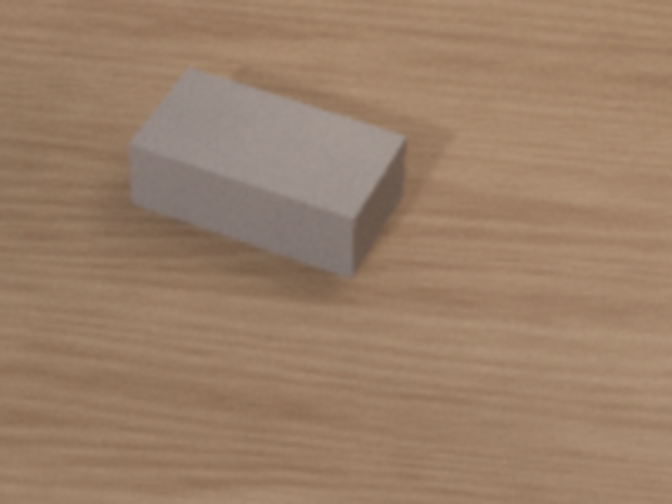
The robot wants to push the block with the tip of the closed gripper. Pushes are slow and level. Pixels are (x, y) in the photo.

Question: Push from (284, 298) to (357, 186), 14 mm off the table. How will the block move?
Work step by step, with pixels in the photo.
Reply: In the photo, it goes mostly up.
The center of mass is at (268, 170). Projected to the push's height, it's at (268, 161).
The push's line passes right of the center of mass.
Pushing up, right of the center of mass, turns it counterclockwise.
Answer: It slides, and turns counterclockwise by about 40° (seen from above).
